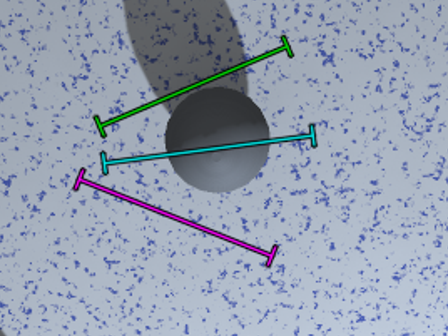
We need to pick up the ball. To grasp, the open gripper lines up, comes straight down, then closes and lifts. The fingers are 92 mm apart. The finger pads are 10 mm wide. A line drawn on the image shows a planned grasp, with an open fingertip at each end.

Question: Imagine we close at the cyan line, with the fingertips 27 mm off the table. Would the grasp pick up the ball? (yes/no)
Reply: yes
